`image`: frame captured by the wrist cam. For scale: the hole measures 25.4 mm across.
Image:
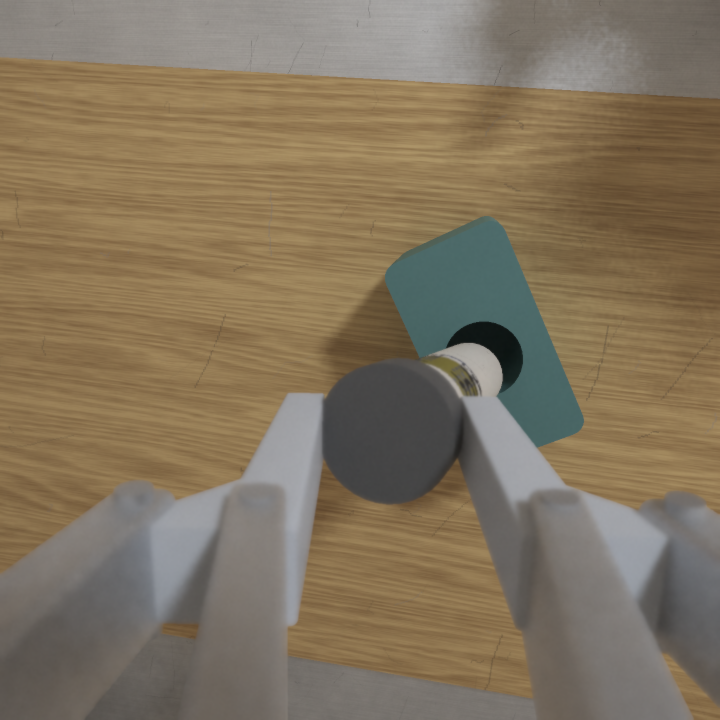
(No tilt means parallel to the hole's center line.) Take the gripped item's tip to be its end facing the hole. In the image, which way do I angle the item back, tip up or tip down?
Tip up
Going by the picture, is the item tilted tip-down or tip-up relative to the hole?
tip-down
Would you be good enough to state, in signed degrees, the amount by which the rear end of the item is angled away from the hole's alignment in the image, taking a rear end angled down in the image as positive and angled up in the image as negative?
-9°
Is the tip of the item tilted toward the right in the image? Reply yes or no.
yes
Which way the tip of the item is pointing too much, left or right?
It points too much to the right.
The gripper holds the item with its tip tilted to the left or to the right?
The tip is tilted to the right.
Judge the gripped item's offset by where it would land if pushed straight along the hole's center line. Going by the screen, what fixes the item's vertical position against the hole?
Bring it higher
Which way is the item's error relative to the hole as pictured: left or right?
Left
